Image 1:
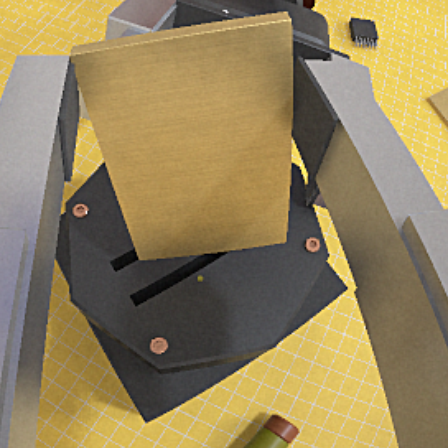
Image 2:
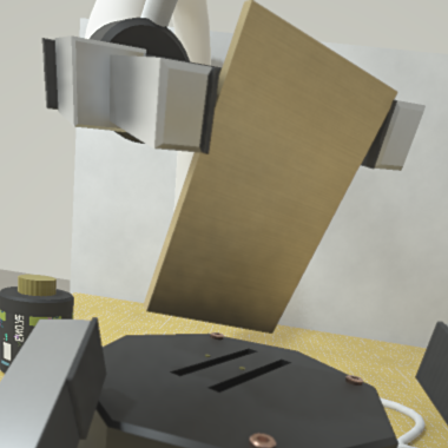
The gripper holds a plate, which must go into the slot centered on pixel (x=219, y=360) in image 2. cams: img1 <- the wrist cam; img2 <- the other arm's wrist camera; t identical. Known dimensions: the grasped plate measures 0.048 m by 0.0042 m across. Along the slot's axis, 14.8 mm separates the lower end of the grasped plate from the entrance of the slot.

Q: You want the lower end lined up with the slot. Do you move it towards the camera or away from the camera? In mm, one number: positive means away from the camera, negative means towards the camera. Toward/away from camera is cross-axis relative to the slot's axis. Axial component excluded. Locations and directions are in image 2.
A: 4.2
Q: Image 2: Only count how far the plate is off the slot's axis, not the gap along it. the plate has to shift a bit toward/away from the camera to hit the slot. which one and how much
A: away, 4.2 mm
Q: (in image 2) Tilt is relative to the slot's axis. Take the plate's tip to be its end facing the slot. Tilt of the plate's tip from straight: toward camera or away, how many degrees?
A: Away, 11°
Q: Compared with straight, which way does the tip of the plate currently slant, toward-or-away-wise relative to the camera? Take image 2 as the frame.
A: Away from the camera
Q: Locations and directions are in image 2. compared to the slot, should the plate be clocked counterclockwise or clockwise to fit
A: counterclockwise
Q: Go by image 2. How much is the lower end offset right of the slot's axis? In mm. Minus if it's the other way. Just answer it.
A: -4.4
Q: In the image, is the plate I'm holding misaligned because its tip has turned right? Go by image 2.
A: No
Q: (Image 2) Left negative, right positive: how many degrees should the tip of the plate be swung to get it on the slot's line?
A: 14°
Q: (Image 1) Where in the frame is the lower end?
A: (212, 248)
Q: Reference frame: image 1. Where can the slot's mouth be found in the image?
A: (192, 267)
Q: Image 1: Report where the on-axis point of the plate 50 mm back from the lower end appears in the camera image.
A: (195, 132)
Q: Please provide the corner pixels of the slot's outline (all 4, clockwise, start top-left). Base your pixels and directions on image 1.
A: (129, 295), (244, 228), (251, 237), (135, 306)
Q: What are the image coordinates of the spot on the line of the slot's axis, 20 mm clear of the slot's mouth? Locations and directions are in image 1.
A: (195, 248)
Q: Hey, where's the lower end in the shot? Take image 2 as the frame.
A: (212, 320)
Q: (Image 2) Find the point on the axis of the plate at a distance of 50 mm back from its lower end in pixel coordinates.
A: (278, 167)
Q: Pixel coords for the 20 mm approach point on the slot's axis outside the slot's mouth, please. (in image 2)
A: (227, 305)
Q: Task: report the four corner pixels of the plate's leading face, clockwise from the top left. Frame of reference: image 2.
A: (143, 305), (267, 328), (272, 334), (146, 311)
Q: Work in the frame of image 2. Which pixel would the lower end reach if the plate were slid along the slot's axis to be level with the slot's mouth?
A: (206, 362)
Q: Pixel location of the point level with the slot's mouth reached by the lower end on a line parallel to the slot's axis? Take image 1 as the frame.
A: (208, 261)
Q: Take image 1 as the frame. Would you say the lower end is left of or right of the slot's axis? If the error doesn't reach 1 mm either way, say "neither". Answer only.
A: Right
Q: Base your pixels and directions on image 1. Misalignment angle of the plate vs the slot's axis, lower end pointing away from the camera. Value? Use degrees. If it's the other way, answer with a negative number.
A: -13
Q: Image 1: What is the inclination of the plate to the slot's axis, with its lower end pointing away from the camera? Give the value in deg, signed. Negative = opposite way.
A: -13
